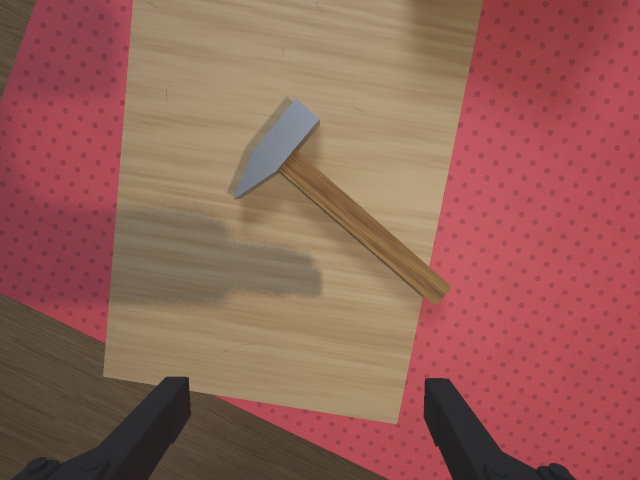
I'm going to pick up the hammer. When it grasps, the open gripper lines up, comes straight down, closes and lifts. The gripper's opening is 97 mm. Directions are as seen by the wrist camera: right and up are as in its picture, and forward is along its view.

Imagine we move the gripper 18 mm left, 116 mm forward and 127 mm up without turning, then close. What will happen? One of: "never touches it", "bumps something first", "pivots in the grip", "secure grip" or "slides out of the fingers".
secure grip

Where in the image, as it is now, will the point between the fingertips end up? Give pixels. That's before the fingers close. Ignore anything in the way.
[287, 156]
